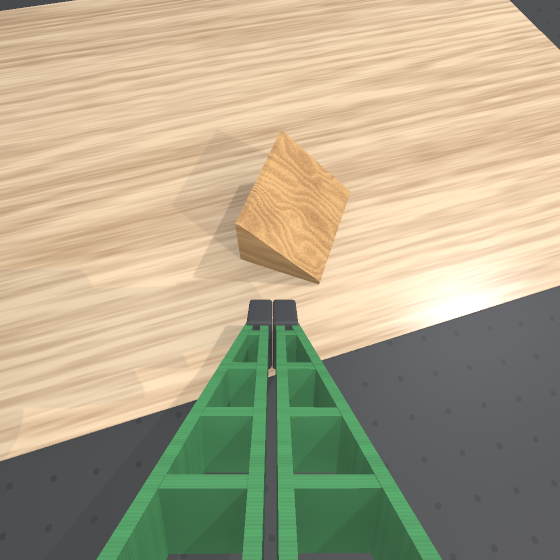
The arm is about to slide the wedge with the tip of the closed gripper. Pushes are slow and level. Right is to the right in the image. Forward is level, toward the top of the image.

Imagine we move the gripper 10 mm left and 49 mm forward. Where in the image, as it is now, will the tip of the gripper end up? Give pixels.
(251, 218)

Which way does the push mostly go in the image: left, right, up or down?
up

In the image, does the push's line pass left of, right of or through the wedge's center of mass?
Left of it

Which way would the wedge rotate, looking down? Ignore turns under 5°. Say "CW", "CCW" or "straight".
CW
